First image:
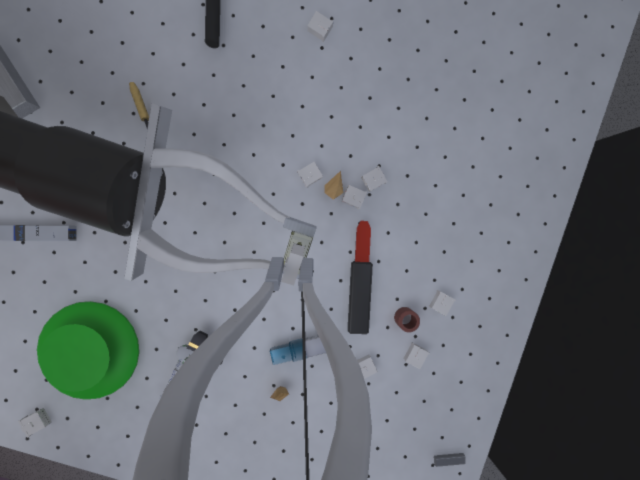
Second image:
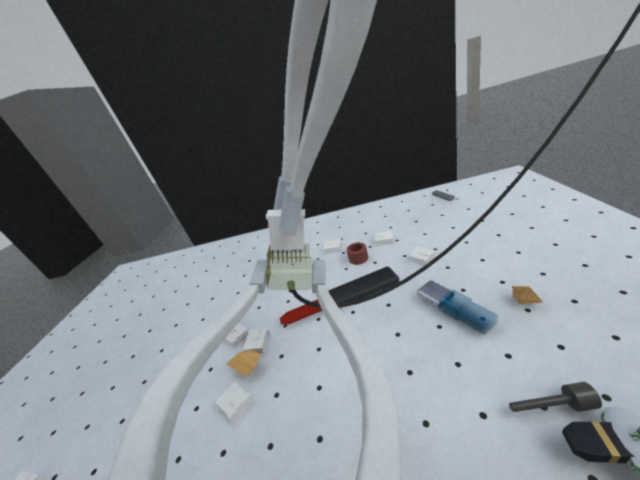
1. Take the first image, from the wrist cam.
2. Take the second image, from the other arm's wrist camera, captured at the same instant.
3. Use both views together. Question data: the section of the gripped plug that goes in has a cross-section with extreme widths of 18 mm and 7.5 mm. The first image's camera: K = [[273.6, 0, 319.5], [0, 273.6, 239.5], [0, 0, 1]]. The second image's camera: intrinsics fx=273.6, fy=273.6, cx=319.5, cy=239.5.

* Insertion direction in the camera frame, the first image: [0.01, -0.28, 0.96]
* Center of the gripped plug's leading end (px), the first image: (295, 257)
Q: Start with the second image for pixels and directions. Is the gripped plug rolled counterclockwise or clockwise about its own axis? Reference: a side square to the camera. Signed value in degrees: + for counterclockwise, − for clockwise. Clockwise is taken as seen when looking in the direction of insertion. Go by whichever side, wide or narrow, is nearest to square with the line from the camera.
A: -7
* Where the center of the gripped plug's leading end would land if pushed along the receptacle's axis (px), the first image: (295, 256)
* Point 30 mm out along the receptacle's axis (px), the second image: (285, 198)
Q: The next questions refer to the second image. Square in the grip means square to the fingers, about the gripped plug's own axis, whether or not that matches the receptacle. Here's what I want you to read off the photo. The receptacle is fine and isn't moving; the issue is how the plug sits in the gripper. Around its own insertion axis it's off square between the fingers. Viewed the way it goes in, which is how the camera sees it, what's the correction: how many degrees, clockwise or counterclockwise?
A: 17 degrees counterclockwise
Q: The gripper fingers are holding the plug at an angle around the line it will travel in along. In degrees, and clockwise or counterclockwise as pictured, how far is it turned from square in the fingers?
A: 17 degrees, clockwise
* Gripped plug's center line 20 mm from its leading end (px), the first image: (292, 268)
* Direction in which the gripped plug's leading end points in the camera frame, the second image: [0.00, 0.88, 0.48]
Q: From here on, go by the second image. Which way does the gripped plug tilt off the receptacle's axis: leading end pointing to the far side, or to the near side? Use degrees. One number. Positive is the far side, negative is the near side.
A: 0
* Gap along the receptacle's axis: 1 mm
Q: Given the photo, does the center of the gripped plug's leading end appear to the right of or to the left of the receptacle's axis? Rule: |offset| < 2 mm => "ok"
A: ok
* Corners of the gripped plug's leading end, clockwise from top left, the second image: (272, 243), (304, 243), (304, 250), (271, 250)
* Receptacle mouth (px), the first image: (295, 257)
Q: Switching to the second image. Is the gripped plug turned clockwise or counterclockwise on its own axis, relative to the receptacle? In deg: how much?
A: 0 deg
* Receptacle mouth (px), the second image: (288, 248)
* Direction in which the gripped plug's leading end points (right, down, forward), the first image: [0.01, -0.28, 0.96]
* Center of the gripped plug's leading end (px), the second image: (288, 246)
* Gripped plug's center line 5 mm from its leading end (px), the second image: (287, 238)
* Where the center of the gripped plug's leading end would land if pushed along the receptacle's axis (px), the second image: (288, 248)
